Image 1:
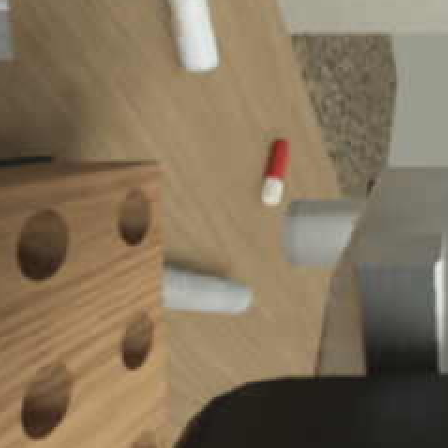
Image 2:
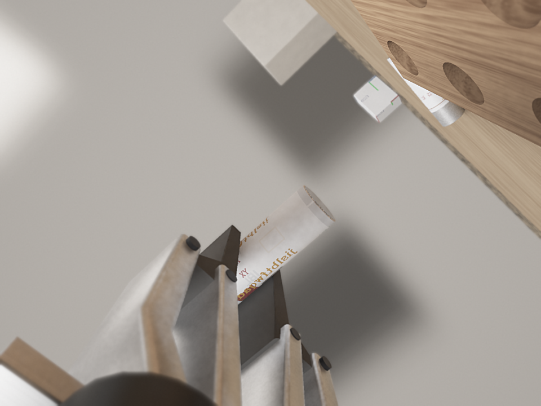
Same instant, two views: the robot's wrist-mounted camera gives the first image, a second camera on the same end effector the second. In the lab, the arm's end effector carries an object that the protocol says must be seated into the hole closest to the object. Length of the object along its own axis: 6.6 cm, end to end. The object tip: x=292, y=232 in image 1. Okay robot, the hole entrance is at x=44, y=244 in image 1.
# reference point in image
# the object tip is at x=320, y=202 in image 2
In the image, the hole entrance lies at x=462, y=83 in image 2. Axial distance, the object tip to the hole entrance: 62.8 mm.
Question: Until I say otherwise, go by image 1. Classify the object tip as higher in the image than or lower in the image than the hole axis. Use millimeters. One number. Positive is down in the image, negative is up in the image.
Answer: -3
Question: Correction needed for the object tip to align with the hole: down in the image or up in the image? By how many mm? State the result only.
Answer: down, 3 mm
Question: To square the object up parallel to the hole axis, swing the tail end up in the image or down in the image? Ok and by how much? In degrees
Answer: 0 deg
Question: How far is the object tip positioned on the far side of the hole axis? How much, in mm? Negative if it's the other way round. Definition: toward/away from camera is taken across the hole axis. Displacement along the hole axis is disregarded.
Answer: 5
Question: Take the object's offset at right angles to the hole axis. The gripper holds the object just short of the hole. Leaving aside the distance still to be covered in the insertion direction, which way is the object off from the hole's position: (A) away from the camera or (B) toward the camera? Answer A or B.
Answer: A
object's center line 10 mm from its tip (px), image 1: x=329, y=232
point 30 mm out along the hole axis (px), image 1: x=160, y=243
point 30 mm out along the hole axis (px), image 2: x=392, y=145
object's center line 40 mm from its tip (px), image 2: x=243, y=269
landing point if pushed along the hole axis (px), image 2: x=456, y=83
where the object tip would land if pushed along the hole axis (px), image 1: x=57, y=234
